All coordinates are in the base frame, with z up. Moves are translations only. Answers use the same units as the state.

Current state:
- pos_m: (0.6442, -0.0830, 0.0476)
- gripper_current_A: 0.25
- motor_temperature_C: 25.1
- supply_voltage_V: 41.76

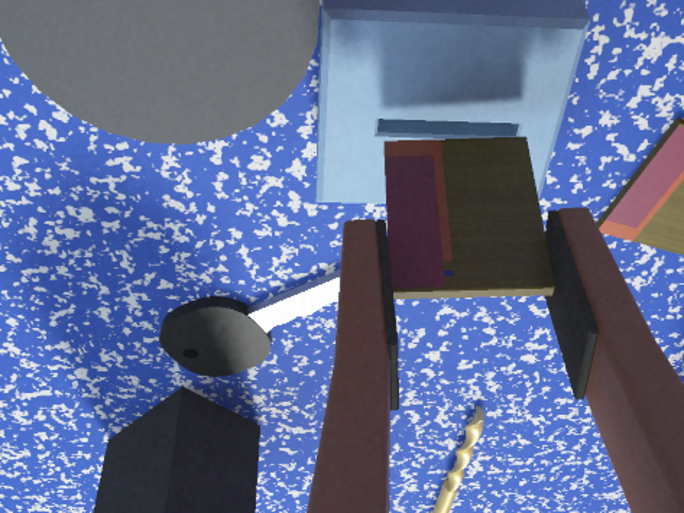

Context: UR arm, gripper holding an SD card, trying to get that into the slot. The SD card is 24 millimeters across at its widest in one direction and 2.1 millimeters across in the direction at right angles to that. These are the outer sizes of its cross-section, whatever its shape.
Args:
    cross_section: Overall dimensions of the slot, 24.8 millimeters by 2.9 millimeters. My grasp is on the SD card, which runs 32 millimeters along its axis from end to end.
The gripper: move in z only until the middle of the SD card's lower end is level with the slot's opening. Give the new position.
(0.6442, -0.0830, 0.0421)
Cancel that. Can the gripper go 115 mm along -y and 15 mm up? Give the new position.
(0.6442, -0.1980, 0.0626)
